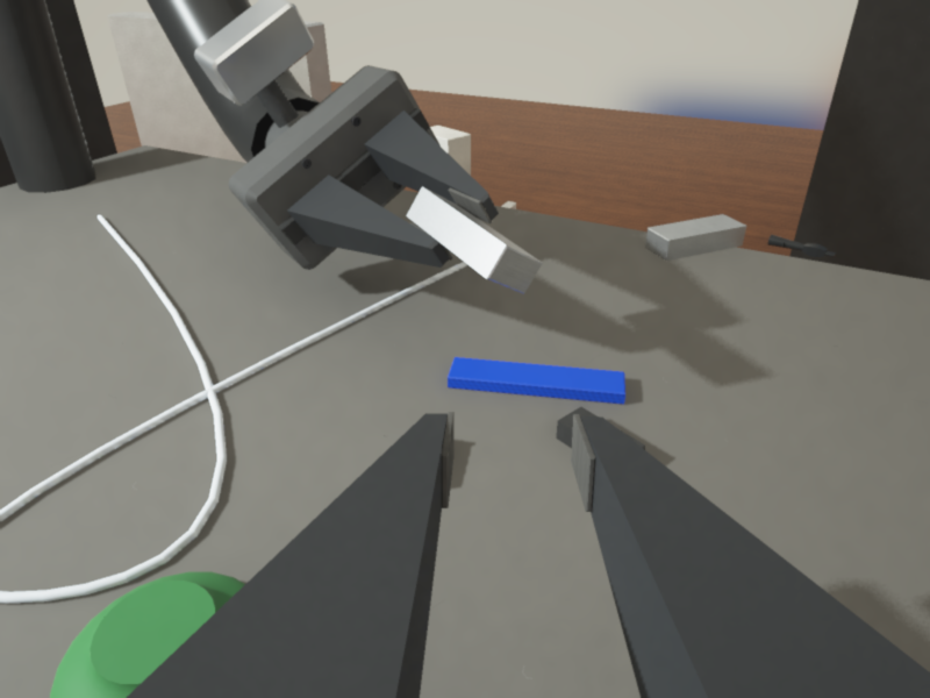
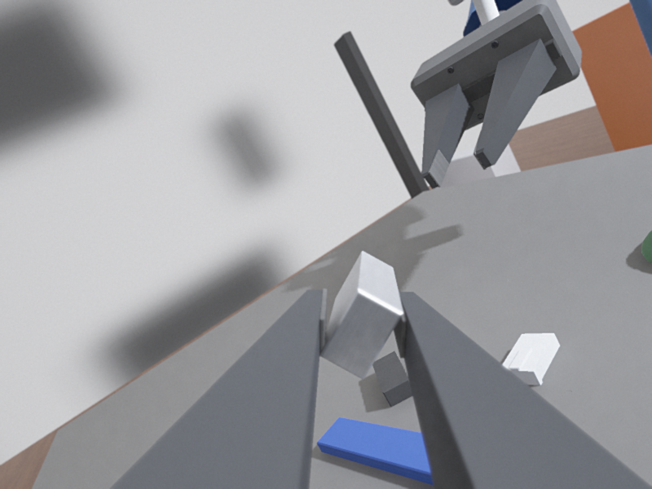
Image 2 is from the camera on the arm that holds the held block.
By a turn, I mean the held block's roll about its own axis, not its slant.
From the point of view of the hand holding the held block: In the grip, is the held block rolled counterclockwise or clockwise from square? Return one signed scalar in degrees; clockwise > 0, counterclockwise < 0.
+27

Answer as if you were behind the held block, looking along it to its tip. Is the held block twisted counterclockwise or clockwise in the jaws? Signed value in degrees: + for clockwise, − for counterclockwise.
+27

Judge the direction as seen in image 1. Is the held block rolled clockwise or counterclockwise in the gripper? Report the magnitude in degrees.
Counterclockwise, 27 degrees

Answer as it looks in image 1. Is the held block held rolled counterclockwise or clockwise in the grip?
Counterclockwise
